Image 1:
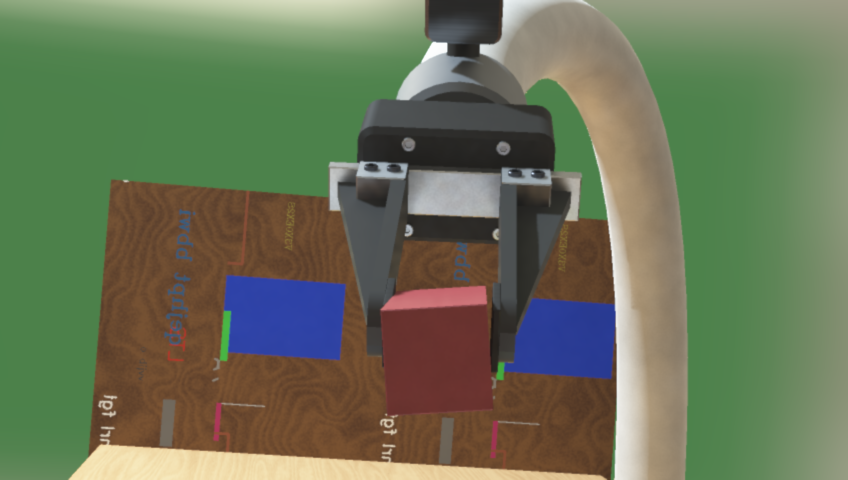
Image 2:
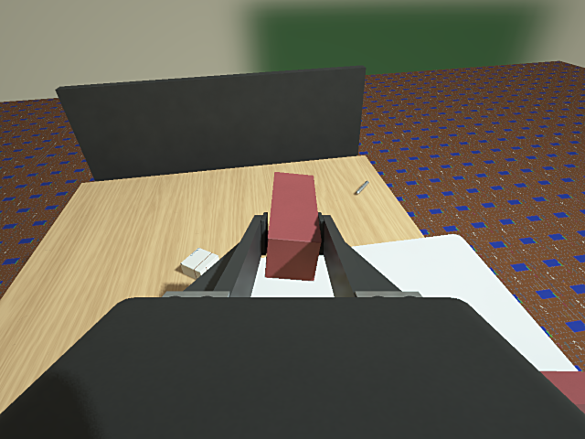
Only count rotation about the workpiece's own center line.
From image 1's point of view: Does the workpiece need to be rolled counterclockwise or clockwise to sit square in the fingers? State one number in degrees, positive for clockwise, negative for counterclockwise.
+6
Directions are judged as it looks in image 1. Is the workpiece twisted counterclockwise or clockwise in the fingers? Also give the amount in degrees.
counterclockwise, 6°
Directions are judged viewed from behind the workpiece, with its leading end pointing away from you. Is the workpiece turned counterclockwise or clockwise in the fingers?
clockwise
